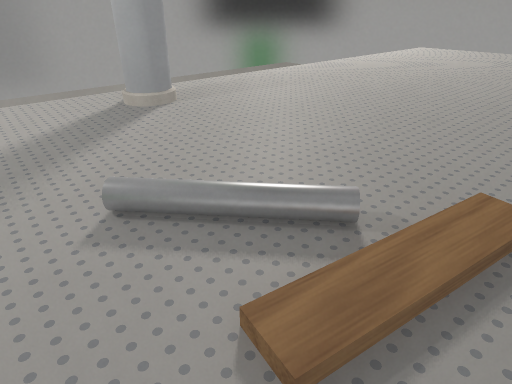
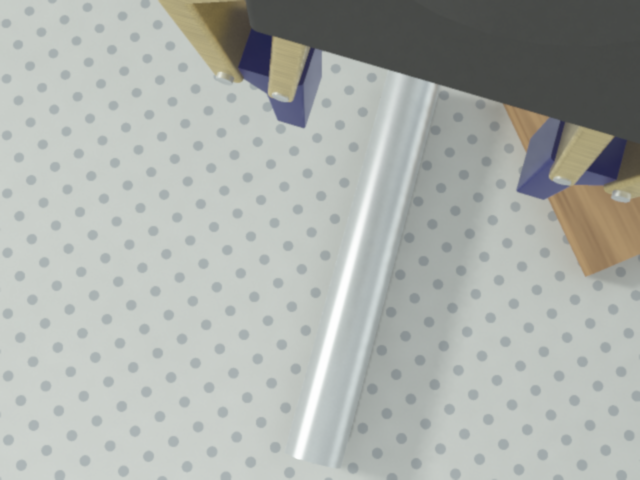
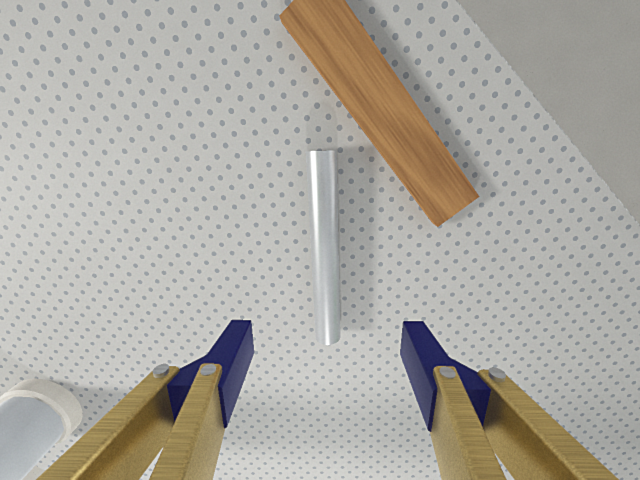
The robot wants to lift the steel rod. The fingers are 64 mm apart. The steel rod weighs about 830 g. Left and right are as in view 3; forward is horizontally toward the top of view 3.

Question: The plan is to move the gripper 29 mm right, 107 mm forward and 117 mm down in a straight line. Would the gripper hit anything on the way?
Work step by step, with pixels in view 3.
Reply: Path of the gripper's tip: (326, 337) to (368, 106)
Height above the table: 166 mm to 49 mm
Nothing is in the way.
Answer: No.
